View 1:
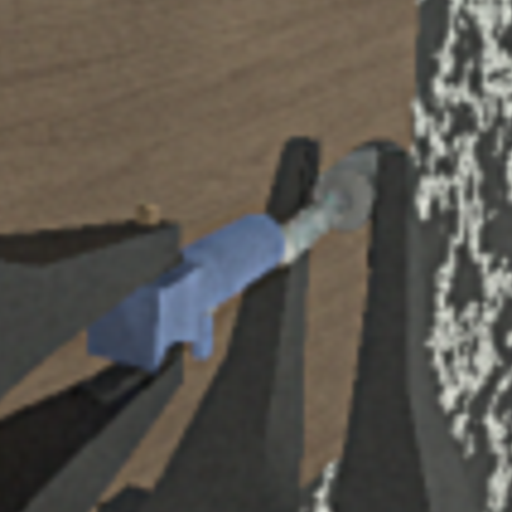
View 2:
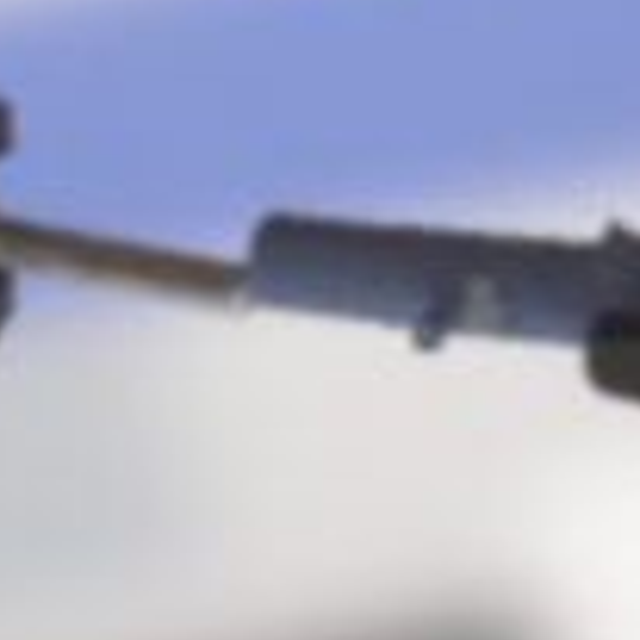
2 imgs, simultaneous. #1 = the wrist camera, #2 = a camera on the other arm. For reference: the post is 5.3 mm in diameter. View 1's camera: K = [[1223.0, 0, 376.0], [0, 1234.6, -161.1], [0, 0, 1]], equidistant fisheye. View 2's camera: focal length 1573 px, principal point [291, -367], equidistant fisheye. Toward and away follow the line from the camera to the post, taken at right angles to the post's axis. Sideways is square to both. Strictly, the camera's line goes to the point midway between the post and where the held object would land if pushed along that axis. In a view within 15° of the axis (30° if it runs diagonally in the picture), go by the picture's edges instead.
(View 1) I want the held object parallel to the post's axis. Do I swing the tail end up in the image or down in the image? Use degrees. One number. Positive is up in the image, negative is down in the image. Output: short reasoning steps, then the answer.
Leading end at [258, 241]
30 mm back along its center line: [171, 293]
If it were straight, that would be at [175, 301]
The difference has a component of 6.3 px up in the image
At about 6.65 px/mm, that's 6.3 / 6.65 = 0.9 mm
Its tail end leans asin(0.9 / 30) = 2° that way, so its leading end points down in the image
Answer: -2
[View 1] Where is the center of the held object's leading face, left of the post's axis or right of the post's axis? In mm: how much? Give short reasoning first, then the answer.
Leading end at [258, 241], post at [276, 251]
Gap along the axis ≈ 0.3 mm
Pushed straight on, it lands at [259, 240]
Its miss has a component of 16.4 px left
Scale that way ≈ 5.78 px/mm
Offset = 16.4 / 5.78 = 2.8 mm
Answer: Left, 2.8 mm
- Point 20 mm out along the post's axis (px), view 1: [224, 291]
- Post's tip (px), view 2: [253, 292]
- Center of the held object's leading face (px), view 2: [263, 259]
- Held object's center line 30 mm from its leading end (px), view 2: [585, 294]
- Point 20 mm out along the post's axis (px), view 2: [462, 326]
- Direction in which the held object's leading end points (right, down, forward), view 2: [-0.93, 0.02, 0.37]
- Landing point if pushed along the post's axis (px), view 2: [260, 258]
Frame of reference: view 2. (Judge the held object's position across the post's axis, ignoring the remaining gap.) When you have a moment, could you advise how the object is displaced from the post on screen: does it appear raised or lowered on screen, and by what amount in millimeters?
Raised, 3.2 mm
